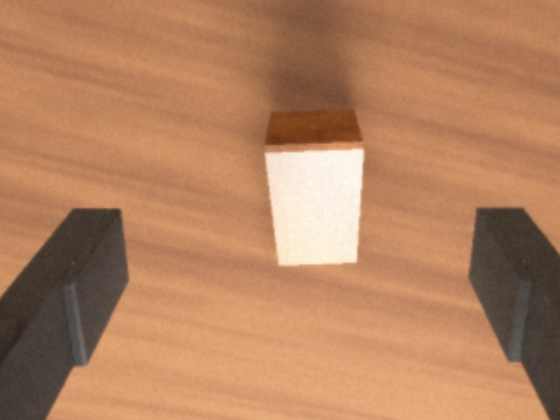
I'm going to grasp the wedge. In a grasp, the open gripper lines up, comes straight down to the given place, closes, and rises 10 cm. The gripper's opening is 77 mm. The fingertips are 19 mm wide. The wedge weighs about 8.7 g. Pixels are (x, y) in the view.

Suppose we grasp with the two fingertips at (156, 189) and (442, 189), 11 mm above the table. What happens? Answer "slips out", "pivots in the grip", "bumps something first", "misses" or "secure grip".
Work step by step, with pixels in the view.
Way in: clear.
The fingers overlap it by 9 mm from their tips.
Width at the pads: 23 mm
Once gripped, the pads press on it head-on.
Weight: about 8.7 g
Center of mass: (314, 181), 0 mm horizontally from the middle of where it's gripped
The pads can hold that.
Answer: secure grip
